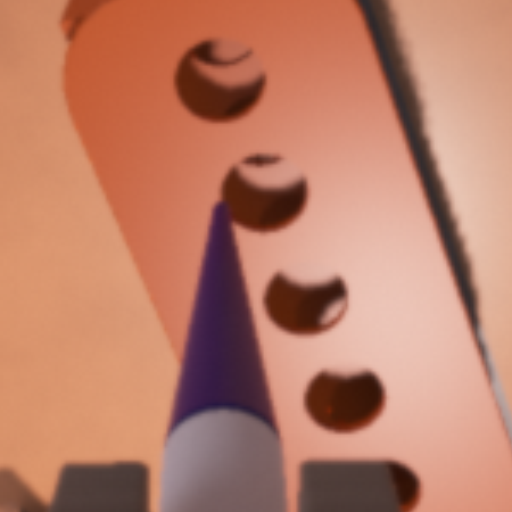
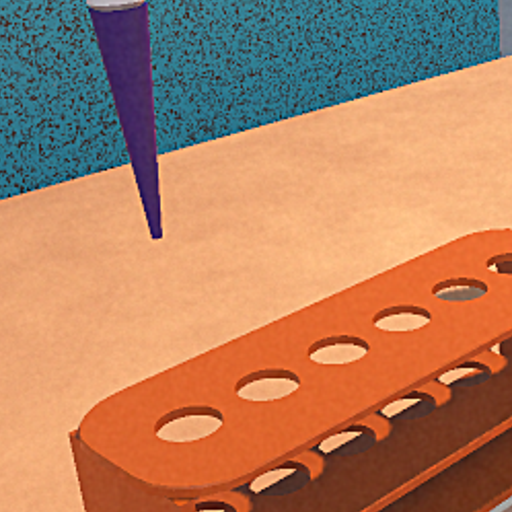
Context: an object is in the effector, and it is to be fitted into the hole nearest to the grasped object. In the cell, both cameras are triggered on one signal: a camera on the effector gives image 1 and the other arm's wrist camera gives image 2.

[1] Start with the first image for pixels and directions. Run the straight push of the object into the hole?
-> Yes. It's lined up and straight, so guide it straight in.
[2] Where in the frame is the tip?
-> (221, 208)
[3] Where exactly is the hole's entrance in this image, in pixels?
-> (220, 81)
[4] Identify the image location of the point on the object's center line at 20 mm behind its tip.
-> (221, 308)
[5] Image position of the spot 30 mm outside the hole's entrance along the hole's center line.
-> (220, 176)
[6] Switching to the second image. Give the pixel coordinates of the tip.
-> (157, 237)
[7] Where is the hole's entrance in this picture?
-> (188, 423)
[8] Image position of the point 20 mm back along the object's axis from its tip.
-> (138, 128)
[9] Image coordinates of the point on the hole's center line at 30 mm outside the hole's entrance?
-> (165, 279)
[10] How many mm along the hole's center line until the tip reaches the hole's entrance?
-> 38.3 mm
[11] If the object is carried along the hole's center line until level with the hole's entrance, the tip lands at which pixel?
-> (187, 423)
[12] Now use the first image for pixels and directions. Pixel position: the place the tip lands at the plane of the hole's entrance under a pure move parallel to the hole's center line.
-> (220, 79)
